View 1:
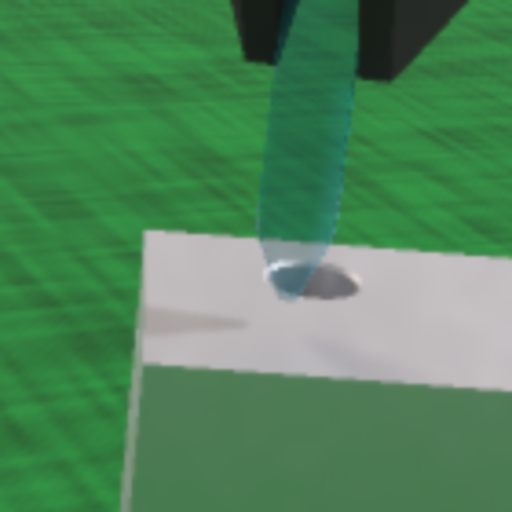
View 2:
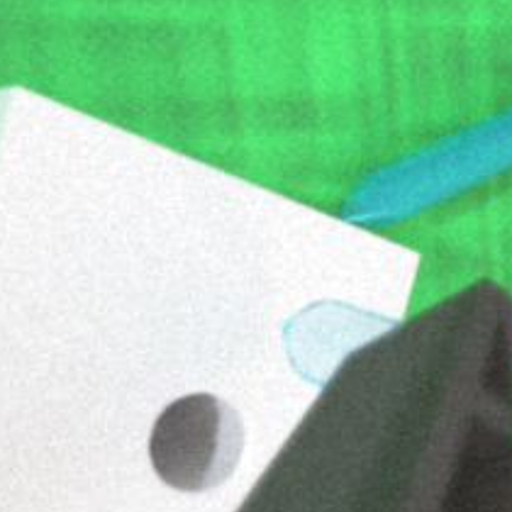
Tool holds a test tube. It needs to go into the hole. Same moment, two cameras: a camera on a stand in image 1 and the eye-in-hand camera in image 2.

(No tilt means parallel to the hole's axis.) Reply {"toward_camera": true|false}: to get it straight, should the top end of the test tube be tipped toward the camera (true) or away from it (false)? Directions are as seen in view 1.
{"toward_camera": true}
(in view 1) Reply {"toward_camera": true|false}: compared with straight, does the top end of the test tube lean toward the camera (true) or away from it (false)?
{"toward_camera": false}
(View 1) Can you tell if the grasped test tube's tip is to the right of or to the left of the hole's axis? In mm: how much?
Left, 3.1 mm
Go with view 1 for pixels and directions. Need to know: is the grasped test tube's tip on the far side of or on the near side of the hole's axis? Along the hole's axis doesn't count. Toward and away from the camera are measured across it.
Near side
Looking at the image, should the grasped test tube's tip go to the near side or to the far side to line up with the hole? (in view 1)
Far side
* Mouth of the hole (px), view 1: (313, 279)
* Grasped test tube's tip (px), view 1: (287, 298)
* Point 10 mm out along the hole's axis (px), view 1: (321, 209)
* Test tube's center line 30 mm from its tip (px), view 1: (316, 64)
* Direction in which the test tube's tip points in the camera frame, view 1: [-0.11, 0.97, 0.24]
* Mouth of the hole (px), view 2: (201, 443)
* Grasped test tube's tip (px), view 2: (289, 328)
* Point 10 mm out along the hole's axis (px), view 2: (241, 460)
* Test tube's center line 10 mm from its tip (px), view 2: (331, 344)
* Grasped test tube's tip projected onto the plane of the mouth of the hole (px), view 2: (274, 324)
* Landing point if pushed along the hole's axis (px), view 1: (284, 324)
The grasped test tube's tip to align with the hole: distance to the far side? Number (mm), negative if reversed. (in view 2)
-4.3
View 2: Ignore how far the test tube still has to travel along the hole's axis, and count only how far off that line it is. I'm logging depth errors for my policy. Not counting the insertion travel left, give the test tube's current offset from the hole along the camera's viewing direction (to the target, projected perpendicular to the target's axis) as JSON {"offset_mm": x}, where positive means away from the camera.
{"offset_mm": 4.3}
